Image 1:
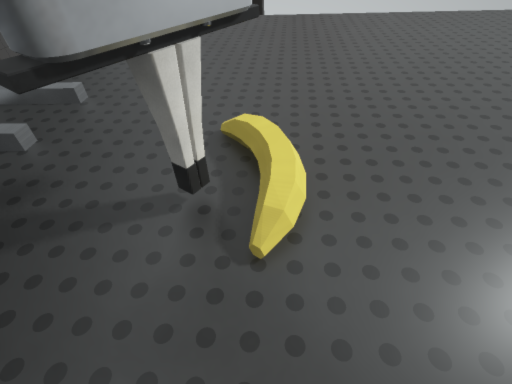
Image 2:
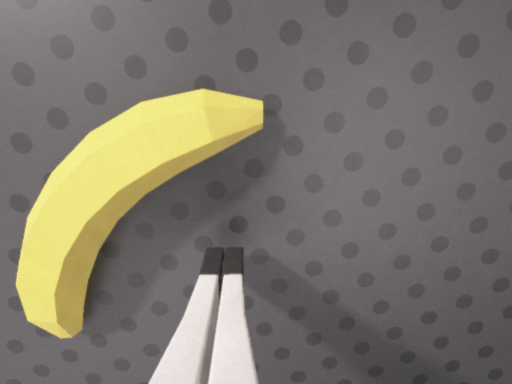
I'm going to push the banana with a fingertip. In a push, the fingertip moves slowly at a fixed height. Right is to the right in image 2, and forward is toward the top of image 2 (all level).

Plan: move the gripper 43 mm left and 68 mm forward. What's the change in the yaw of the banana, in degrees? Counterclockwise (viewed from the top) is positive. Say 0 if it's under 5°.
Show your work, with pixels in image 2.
The push goes from (225, 260) to (99, 95).
In image 2, it goes mostly up.
The center of mass is at (102, 207).
The push's line passes right of the center of mass.
Pushing up, right of the center of mass, turns it counterclockwise.
Answer: 41
